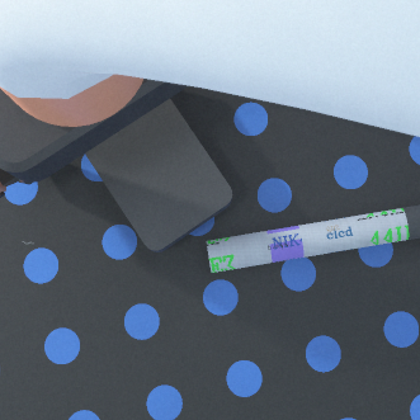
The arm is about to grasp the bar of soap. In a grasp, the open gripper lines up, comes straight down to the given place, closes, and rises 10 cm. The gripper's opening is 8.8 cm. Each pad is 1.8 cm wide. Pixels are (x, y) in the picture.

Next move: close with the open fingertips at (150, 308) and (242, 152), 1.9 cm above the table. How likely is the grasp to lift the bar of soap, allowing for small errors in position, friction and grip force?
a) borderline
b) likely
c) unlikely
c
